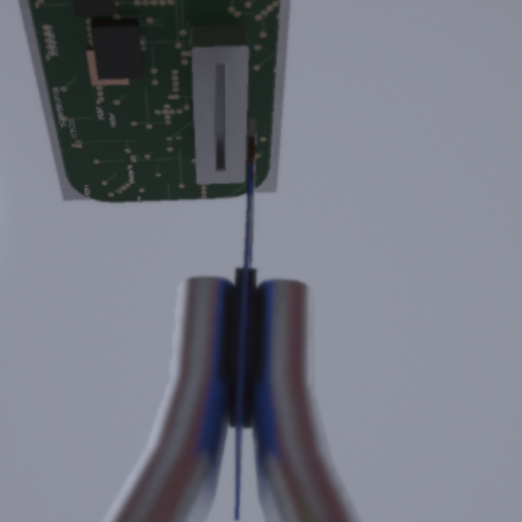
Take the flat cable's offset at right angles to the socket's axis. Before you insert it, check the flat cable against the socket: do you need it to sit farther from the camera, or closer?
Farther
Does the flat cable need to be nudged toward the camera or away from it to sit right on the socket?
Away from it
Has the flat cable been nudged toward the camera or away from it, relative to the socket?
Toward it
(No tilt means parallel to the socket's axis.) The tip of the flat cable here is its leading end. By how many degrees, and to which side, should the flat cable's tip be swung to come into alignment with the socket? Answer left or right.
6 degrees, left
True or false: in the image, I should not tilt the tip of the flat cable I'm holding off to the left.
False
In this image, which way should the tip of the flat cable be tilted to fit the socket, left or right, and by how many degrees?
Left, 6 degrees
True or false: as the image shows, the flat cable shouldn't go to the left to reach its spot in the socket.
False
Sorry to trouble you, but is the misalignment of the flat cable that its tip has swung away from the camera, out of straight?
Yes
